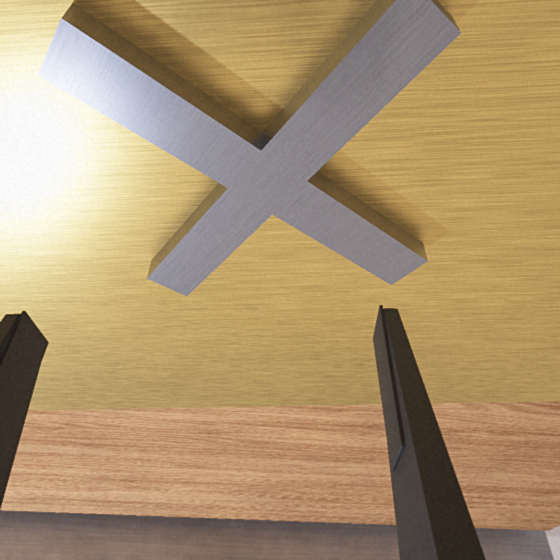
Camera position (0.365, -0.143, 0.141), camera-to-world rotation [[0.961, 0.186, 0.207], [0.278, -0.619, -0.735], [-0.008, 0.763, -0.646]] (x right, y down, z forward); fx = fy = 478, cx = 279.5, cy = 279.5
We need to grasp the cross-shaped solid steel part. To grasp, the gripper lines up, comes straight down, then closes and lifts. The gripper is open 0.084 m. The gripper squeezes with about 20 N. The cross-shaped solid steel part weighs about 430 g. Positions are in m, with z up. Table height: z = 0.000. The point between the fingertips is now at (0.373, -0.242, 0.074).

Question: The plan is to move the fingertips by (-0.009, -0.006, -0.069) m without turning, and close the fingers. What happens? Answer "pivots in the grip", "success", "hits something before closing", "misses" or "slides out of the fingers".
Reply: hits something before closing

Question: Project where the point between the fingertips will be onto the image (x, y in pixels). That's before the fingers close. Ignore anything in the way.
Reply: (199, 165)
